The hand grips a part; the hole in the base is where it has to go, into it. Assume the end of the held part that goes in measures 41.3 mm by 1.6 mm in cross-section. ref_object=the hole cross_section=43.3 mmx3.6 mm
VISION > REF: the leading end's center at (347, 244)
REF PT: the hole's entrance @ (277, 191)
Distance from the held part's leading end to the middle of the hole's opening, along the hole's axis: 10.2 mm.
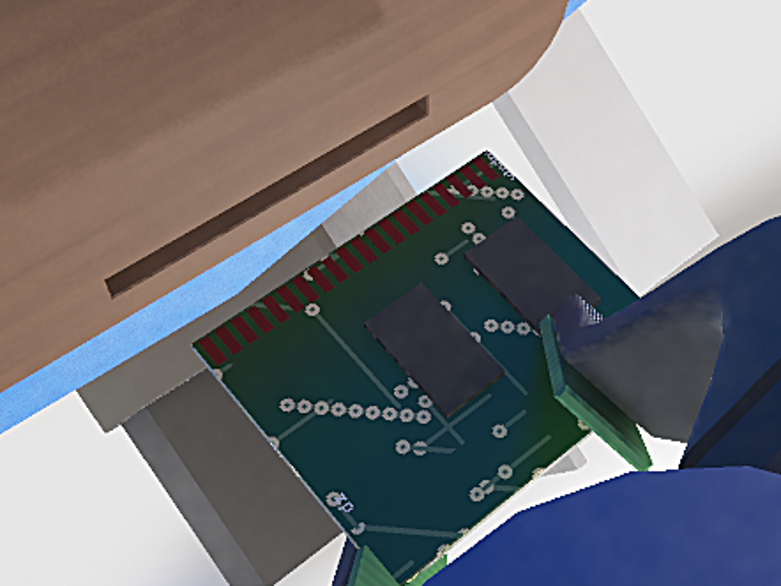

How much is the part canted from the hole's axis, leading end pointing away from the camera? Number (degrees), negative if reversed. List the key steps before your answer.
If it were straight, the part would be seen about 62° from end-on
It's seen about 63° from end-on
Its tail end leans 63 - 62 = 1° away from the camera, so its leading end points toward the camera
Answer: -1

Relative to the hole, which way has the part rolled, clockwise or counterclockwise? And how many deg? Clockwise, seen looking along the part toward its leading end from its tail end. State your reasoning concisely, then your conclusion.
Across its leading end, its midline runs from (193, 345) to (484, 153)
Matched to the hole, that would run from (192, 344) to (484, 155)
So it's rolled about 1° counterclockwise
Answer: counterclockwise, 1°

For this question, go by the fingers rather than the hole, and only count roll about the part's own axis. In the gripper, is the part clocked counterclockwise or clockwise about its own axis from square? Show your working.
Across its leading end, its midline runs from (193, 345) to (484, 153)
Square in the fingers, that would run from (230, 374) to (469, 109)
So it's rolled about 31° clockwise
Answer: clockwise

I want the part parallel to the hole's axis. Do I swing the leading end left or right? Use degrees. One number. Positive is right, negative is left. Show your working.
Leading end at (347, 244)
30 mm back along its center line: (523, 432)
If it were straight, that would be at (517, 436)
The difference has a component of 7.1 px right
At about 9.62 px/mm, that's 7.1 / 9.62 = 0.7 mm
Its tail end leans asin(0.7 / 30) = 1° that way, so its leading end points left
Answer: +1

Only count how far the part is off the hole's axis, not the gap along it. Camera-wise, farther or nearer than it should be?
Farther

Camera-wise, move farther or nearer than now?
Nearer
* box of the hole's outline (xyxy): [105, 95, 427, 298]
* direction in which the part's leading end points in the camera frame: [-0.66, -0.67, 0.33]
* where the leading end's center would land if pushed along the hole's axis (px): (295, 185)
